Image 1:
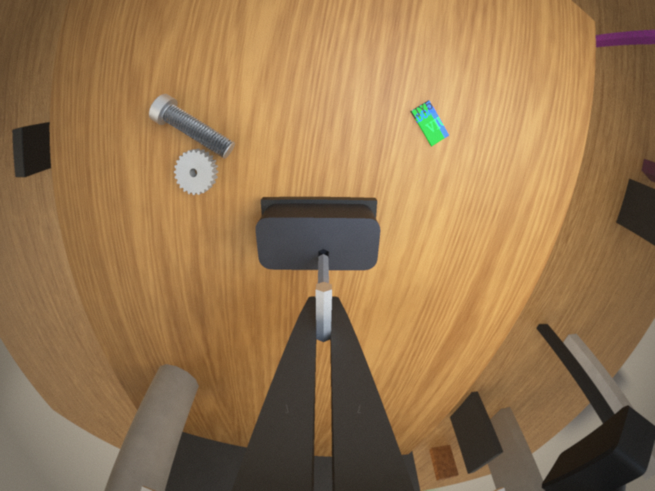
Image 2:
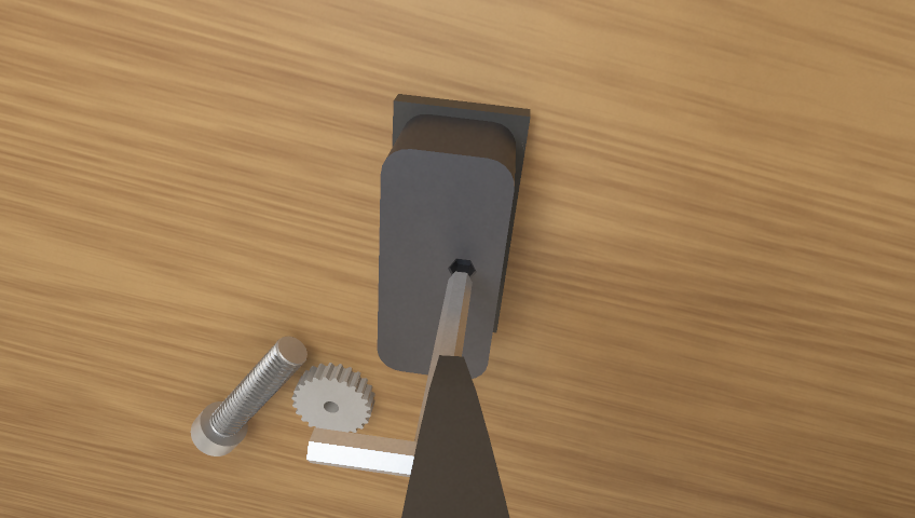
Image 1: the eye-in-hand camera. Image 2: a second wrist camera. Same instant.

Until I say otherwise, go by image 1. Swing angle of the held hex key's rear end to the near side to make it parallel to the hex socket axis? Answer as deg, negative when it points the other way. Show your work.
If it were straight, the held hex key would be seen about 28° from end-on
It's seen about 28° from end-on
Its rear end leans 28 - 28 = 0°
Final answer: 0

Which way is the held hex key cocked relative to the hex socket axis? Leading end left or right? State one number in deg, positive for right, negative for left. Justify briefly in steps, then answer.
Leading end at [323, 258]
50 mm back along its center line: [323, 301]
If it were straight, that would be at [322, 301]
The difference has a component of 0.6 px right
At about 1.84 px/mm, that's 0.6 / 1.84 = 0.3 mm
Its rear end leans asin(0.3 / 50) = 0° that way
Final answer: 0

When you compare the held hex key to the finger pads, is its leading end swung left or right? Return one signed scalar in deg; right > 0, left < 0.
0
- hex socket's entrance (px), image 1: [323, 254]
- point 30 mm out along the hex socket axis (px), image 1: [323, 276]
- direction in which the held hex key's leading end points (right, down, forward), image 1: [-0.01, -0.43, 0.90]
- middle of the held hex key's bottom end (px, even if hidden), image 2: [460, 280]
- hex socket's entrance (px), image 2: [462, 270]
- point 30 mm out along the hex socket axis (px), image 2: [452, 324]
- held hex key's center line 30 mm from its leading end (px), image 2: [450, 337]
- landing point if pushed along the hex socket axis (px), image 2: [462, 270]
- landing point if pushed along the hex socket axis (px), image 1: [323, 254]
